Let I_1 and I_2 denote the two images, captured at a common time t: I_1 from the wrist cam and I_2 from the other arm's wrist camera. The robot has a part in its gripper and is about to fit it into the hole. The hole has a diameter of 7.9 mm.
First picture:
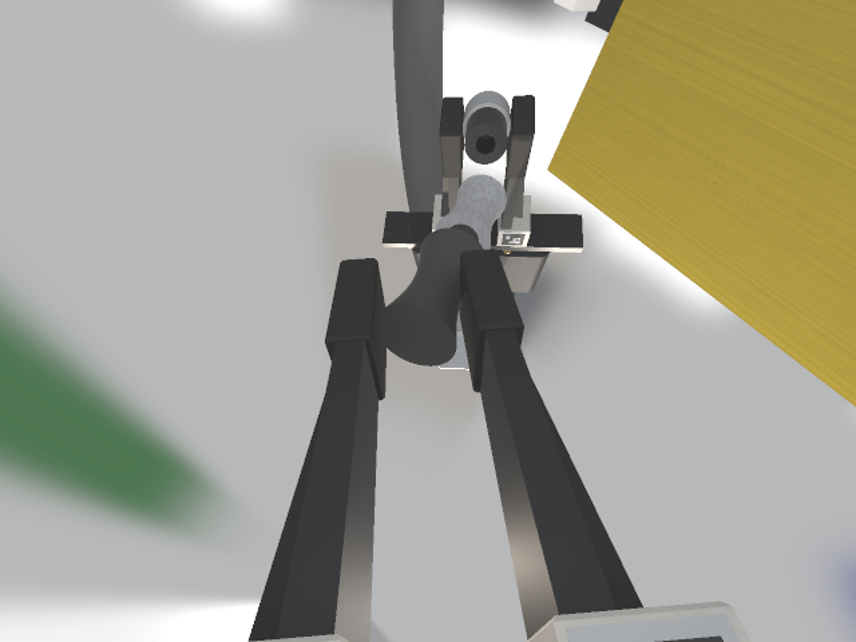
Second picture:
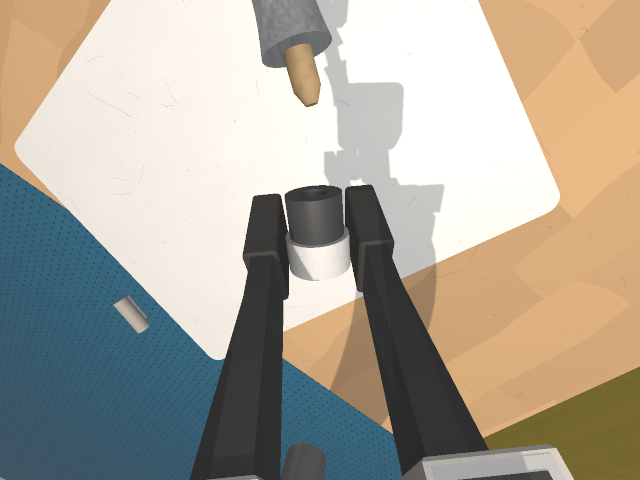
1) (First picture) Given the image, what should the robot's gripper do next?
Tilt the part's rear end 11° right and 10° to the far side, pivoting on its tip. Shift the part 2 mm left and 3 mm to the near side. Then slide it straight in.
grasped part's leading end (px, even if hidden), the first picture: (488, 184)
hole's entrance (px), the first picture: (485, 144)
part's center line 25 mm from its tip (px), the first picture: (472, 217)
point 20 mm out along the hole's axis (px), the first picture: (484, 173)
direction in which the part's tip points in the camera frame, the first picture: [0.32, -0.67, 0.67]
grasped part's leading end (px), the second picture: (311, 104)
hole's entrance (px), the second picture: (313, 192)
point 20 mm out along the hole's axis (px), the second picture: (305, 117)
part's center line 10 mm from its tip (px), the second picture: (299, 60)
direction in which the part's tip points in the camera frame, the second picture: [0.28, 0.92, 0.27]
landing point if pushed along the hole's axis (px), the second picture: (319, 194)
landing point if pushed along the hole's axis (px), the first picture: (489, 151)

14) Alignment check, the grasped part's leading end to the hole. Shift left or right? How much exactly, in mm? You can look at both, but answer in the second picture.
2 mm left

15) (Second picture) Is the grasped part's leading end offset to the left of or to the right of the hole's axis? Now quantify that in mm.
2 mm right
